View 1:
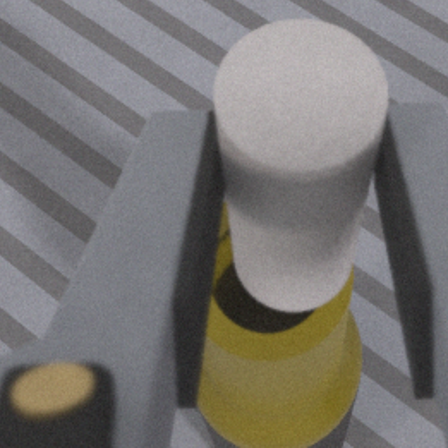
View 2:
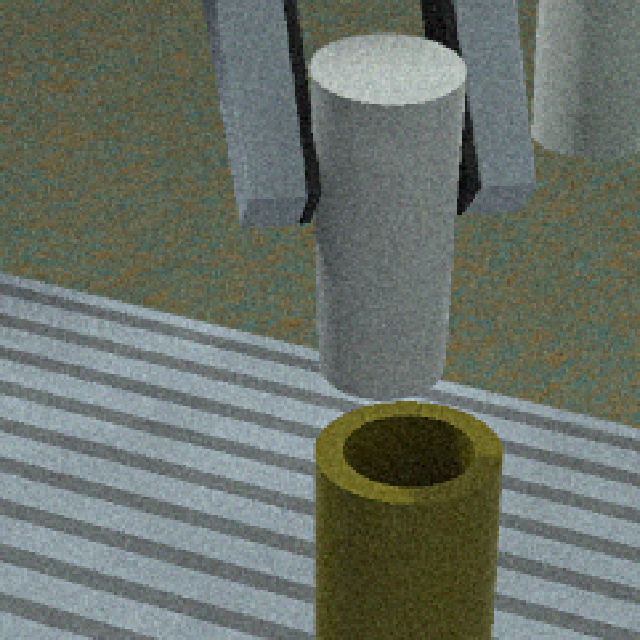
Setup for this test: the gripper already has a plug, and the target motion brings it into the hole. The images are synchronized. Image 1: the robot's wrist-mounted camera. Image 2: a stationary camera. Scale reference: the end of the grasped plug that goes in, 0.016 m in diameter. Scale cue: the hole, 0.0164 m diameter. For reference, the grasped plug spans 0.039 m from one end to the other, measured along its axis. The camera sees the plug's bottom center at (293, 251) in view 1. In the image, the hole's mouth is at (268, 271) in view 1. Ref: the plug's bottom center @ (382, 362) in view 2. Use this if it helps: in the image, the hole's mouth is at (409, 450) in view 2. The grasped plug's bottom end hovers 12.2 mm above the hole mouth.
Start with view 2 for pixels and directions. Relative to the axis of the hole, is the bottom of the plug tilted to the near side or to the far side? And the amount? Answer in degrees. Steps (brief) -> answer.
Bottom at (382, 362)
30 mm back along its center line: (386, 143)
If it were straight, that would be at (387, 131)
The difference has a component of 10.4 px to the near side
At about 3.55 px/mm, that's 10.4 / 3.55 = 2.9 mm
Its top leans asin(2.9 / 30) = 6° that way, so its bottom points to the far side
Answer: 6° to the far side
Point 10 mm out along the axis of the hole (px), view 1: (267, 248)
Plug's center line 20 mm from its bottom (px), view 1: (297, 180)
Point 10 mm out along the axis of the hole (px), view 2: (411, 380)
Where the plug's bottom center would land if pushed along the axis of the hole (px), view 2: (380, 448)
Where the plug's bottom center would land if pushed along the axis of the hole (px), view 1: (293, 278)

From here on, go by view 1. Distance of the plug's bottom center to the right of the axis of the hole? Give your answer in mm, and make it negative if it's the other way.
+3.4
